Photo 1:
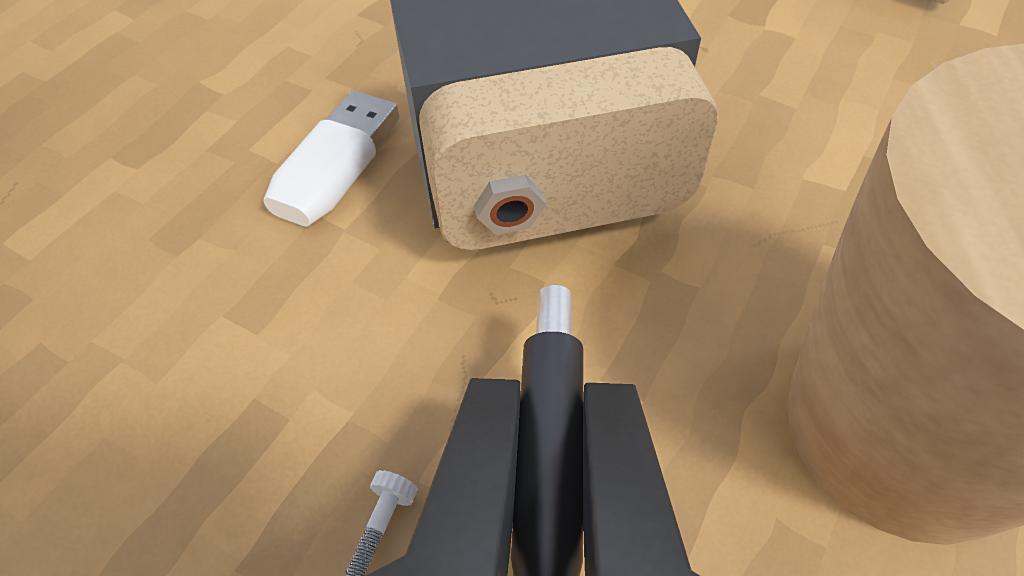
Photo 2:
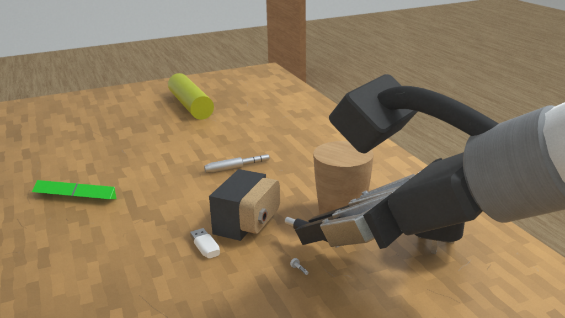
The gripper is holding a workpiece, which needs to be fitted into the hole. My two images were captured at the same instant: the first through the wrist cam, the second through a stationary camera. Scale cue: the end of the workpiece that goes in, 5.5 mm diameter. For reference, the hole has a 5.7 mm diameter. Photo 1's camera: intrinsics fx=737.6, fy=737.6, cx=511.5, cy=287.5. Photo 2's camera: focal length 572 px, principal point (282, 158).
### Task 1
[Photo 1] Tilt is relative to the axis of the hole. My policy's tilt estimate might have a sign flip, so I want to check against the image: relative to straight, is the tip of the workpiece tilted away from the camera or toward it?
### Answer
The tip is tilted away from the camera.

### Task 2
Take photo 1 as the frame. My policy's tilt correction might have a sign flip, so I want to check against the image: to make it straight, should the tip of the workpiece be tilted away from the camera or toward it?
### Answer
The tip should be tilted toward the camera.

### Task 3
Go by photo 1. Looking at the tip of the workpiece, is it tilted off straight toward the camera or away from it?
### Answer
Away

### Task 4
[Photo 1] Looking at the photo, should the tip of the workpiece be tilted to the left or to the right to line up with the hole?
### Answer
To the left.

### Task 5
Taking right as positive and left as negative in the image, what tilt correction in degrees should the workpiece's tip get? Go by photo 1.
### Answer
-16°

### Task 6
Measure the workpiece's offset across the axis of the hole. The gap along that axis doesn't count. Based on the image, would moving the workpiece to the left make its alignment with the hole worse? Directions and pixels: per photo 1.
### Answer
No

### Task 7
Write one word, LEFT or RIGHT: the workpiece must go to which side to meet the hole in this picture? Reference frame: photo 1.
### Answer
LEFT

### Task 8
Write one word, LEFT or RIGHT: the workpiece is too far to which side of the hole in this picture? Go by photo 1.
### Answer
RIGHT

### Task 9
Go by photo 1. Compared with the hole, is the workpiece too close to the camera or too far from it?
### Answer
Too far
